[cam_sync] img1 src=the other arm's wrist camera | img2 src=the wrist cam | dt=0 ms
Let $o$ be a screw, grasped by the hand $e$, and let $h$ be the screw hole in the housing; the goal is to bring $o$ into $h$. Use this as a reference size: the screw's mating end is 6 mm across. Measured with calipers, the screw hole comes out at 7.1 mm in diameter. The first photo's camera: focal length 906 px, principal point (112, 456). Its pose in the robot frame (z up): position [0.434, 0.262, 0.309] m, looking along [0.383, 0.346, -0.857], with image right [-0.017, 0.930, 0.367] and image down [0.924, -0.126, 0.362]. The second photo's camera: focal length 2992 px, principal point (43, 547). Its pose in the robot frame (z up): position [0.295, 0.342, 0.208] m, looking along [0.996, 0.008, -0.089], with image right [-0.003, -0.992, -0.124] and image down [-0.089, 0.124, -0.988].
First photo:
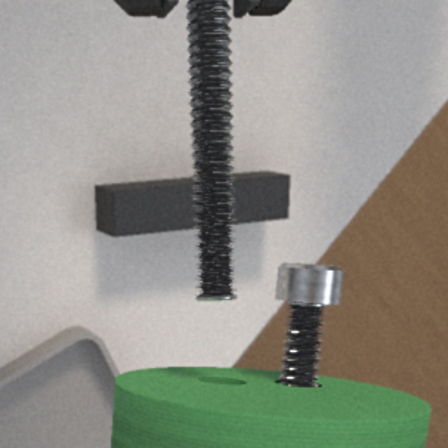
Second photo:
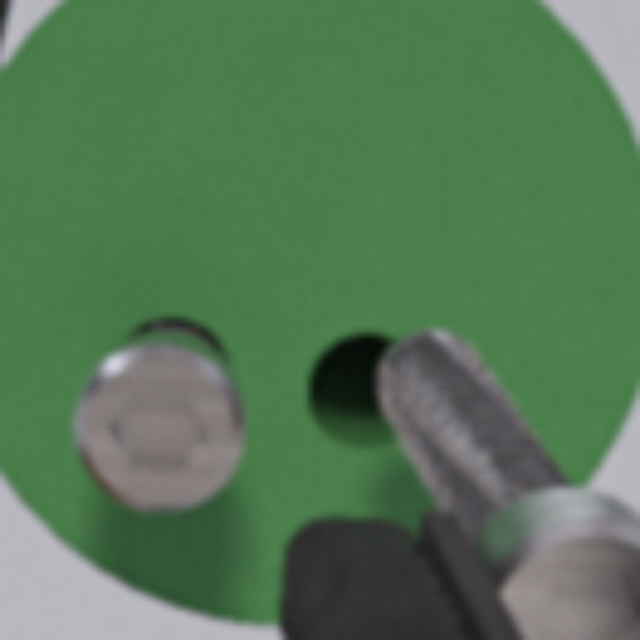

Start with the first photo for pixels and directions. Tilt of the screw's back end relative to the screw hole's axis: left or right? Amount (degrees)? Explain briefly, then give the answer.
Tip at (216, 300)
30 mm back along its center line: (210, 68)
If it were straight, that would be at (237, 67)
The difference has a component of 27.2 px left
At about 7.68 px/mm, that's 27.2 / 7.68 = 3.5 mm
Its back end leans asin(3.5 / 30) = 7° that way, so its tip points right
Answer: 7° left
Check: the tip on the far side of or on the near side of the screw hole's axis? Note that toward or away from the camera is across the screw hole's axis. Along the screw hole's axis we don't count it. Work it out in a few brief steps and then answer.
Tip at (216, 300), screw hole at (222, 380)
Gap along the axis ≈ 11.6 mm
Pushed straight in, it lands at (209, 383)
Its miss has a component of 3.7 px to the near side
Scale that way ≈ 0.99 px/mm
Offset = 3.7 / 0.99 = 3.7 mm
Answer: near side
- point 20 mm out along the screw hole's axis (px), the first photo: (235, 239)
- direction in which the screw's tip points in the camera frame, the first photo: [0.05, 0.98, 0.20]
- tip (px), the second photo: (428, 379)
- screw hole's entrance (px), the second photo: (366, 391)
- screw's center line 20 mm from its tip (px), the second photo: (488, 472)
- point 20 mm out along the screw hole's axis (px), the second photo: (374, 458)
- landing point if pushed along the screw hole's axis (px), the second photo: (420, 345)
